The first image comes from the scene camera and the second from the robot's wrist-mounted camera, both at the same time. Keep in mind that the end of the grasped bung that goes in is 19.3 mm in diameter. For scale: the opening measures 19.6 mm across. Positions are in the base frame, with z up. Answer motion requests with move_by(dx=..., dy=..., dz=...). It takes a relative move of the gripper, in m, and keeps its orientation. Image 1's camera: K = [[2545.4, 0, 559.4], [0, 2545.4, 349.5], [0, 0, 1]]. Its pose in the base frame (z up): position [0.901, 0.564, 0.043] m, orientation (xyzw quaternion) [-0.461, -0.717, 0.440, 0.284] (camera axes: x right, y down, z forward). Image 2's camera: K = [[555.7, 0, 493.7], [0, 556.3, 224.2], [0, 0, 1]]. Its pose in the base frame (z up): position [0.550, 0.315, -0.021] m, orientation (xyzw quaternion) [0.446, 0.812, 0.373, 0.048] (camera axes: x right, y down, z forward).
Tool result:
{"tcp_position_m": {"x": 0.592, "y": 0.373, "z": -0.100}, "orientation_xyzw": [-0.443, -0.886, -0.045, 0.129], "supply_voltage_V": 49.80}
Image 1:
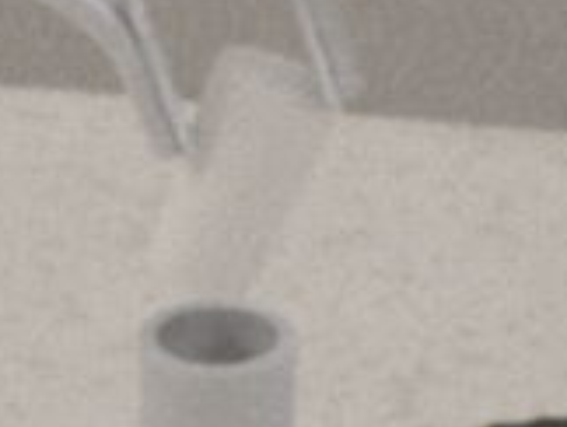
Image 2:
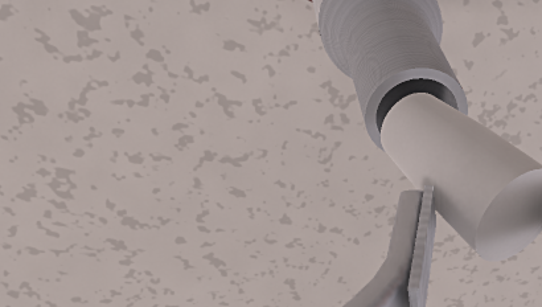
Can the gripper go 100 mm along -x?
move_by(dx=-0.100, dy=0.000, dz=0.000)
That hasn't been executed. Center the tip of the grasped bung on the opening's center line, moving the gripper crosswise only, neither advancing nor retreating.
move_by(dx=0.001, dy=0.004, dz=0.000)
